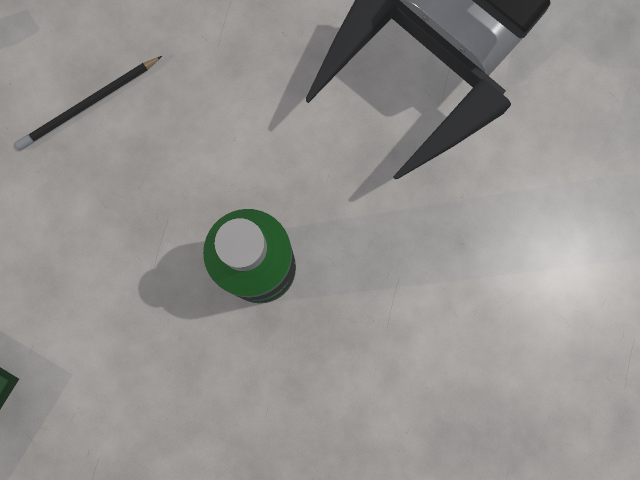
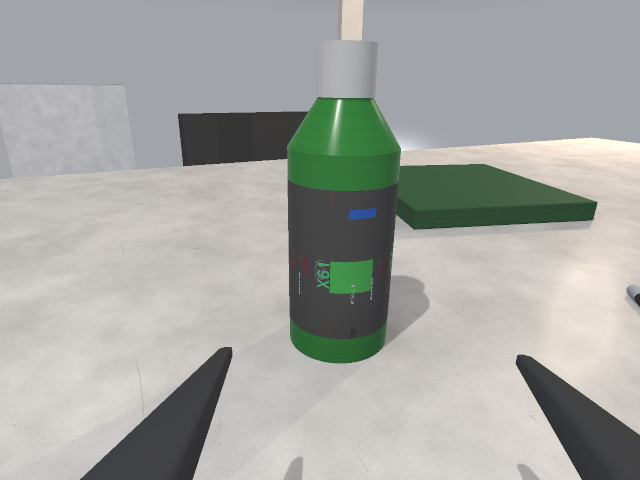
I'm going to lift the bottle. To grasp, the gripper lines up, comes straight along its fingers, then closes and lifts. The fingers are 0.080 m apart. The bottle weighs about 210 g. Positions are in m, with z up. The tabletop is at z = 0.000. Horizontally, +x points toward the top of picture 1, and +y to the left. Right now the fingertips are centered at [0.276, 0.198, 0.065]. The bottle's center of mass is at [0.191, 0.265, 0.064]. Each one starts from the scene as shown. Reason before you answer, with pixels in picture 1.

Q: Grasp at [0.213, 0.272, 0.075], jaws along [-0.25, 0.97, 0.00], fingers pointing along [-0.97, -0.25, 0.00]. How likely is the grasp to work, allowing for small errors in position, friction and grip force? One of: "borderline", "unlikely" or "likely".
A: Open fingertips: [184, 240] and [299, 211]
Their height above the table: 0.075 m
Way in: clear.
The fingers overlap it by 0.005 m from their tips.
They meet a corner or a slope.
That's too steep for friction to hold.
Answer: unlikely

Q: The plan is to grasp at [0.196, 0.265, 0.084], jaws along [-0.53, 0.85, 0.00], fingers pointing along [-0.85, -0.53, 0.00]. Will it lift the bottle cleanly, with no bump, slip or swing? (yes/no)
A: Open fingertips: [198, 280] and [302, 217]
Their height above the table: 0.084 m
Way in: clear.
The fingers overlap it by 0.024 m from their tips.
Width at the pads: 0.054 m
Once gripped, the pads press on it about 10° from head-on.
Weight: about 210 g
Center of mass: [253, 259]
The pads can hold that.
Answer: yes

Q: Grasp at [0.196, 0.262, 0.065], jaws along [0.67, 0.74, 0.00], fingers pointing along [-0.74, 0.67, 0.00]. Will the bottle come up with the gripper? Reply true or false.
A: Open fingertips: [215, 214] and [301, 292]
Their height above the table: 0.065 m
Way in: clear.
The fingers overlap it by 0.022 m from their tips.
Width at the pads: 0.053 m
Once gripped, the pads press on it about 10° from head-on.
Weight: about 210 g
Center of mass: [253, 259]
The pads can hold that.
Answer: true
